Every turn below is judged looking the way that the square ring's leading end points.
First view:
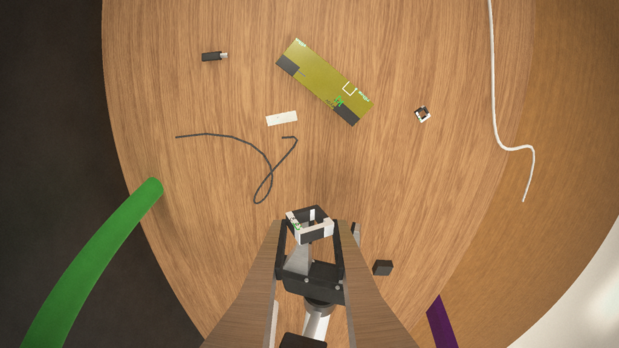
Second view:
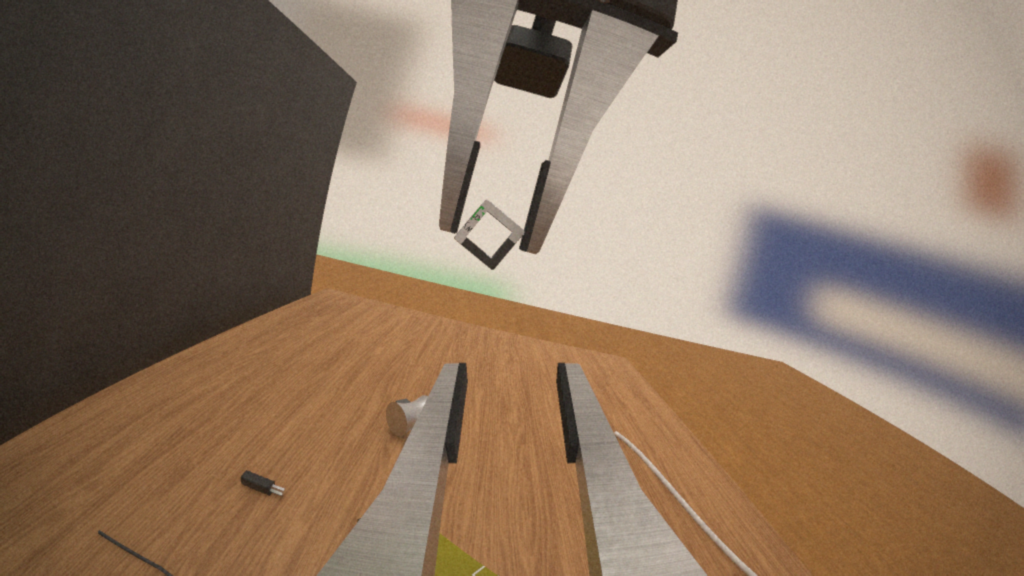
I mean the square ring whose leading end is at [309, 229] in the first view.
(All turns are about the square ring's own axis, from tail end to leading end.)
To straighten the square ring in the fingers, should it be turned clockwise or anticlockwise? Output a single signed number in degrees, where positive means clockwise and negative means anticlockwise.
25
